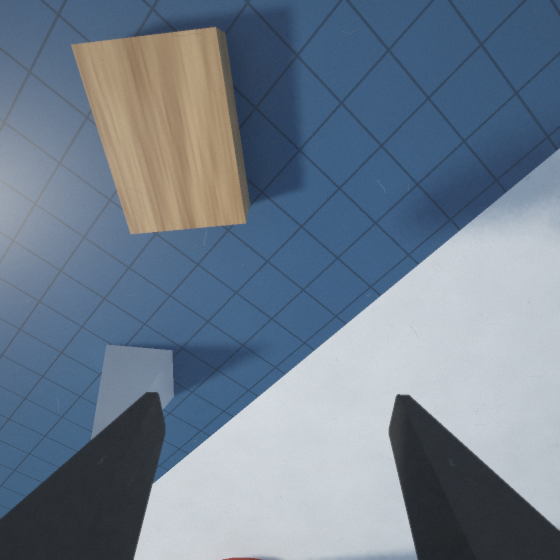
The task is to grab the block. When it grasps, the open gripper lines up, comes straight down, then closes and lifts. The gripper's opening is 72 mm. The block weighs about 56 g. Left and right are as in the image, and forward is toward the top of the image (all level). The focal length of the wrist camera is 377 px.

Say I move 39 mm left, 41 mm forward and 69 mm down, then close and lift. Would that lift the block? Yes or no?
No

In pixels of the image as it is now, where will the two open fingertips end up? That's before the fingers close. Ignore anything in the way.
[98, 211] and [270, 213]

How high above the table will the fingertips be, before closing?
28 mm
